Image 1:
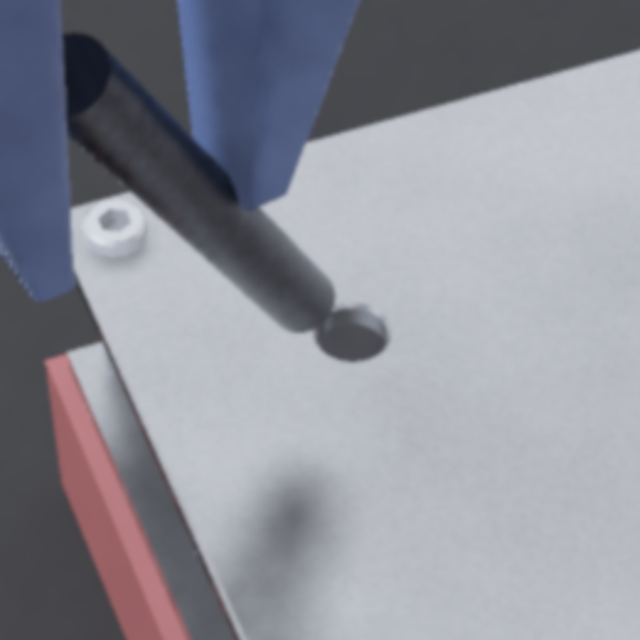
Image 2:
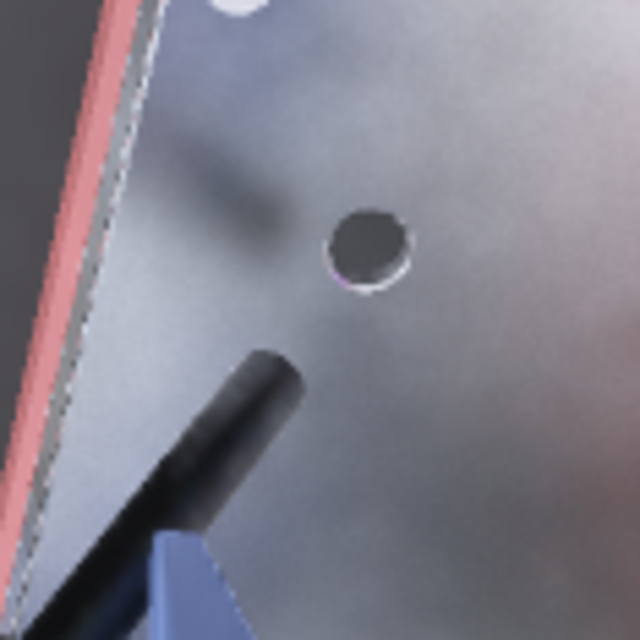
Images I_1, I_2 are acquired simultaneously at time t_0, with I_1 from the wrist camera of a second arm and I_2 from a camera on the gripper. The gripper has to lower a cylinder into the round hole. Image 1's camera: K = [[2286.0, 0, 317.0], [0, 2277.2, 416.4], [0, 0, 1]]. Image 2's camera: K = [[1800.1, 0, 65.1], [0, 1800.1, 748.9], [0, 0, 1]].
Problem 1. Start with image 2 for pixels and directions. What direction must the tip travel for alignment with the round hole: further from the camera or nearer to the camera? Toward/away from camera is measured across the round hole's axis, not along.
Nearer
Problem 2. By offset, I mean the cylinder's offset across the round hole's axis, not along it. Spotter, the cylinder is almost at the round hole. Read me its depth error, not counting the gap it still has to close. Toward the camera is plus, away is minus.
-3 mm
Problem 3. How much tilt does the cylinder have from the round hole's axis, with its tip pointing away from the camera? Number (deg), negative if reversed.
-3
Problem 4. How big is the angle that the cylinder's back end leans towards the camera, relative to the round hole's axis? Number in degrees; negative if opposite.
-3
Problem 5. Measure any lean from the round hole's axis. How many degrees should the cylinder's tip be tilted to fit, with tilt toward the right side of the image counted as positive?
-29°
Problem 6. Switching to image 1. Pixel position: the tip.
(302, 299)
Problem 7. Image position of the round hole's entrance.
(352, 332)
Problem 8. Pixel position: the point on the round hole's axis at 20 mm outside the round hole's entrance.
(356, 195)
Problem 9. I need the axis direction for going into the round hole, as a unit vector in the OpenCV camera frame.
[-0.01, 0.62, 0.79]
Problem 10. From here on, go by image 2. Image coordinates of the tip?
(270, 382)
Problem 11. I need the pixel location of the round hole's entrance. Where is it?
(369, 251)
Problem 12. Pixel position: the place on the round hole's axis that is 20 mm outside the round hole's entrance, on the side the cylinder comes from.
(389, 363)
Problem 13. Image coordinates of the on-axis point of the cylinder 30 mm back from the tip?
(100, 604)
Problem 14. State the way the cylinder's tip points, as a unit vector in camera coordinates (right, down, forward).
[0.50, -0.68, 0.54]
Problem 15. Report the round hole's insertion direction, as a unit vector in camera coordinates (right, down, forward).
[0.04, -0.67, 0.74]
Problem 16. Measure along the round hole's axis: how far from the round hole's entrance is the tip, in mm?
15 mm
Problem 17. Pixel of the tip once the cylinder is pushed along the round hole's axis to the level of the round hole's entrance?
(263, 297)
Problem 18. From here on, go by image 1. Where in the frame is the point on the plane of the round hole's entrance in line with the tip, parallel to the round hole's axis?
(301, 401)
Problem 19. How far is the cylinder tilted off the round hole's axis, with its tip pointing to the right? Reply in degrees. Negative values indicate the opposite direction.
18
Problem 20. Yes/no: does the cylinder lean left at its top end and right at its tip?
yes
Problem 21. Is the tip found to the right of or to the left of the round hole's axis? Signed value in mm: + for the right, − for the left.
-5
